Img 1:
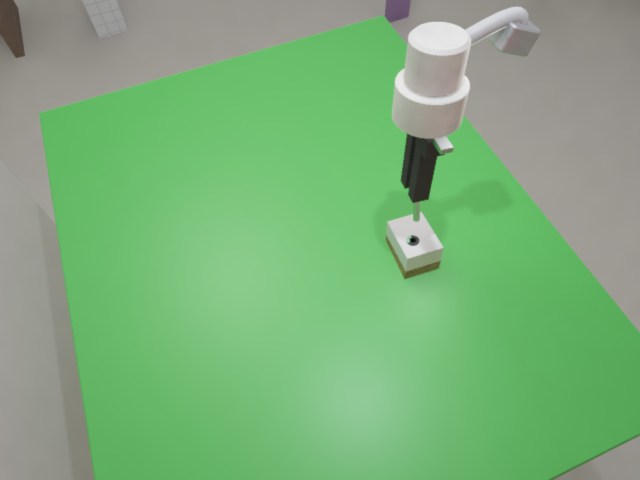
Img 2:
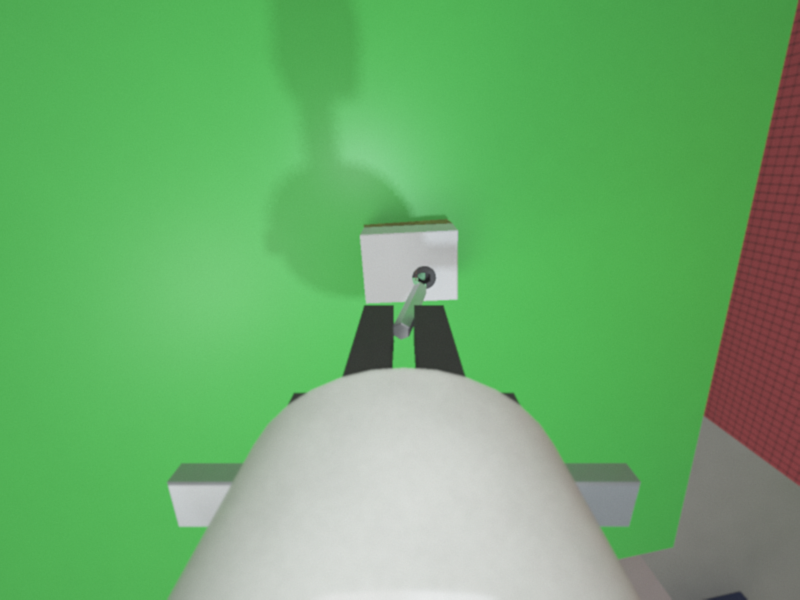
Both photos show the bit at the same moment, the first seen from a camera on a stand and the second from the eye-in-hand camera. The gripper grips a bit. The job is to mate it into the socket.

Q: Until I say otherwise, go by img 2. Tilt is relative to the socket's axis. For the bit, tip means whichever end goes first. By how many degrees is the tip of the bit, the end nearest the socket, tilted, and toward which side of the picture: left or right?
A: 11° to the right
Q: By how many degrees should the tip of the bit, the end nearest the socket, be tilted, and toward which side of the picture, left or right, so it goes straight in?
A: 11° to the left
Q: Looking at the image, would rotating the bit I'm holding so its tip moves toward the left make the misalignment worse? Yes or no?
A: No
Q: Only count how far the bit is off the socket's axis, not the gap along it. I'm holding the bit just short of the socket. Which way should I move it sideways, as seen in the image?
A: Right.
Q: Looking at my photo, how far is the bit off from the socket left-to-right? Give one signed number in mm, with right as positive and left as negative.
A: -3 mm
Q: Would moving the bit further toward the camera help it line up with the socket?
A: No
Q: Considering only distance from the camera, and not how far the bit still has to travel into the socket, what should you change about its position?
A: Move it farther from the camera
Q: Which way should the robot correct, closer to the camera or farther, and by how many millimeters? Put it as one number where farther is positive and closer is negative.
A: +4 mm
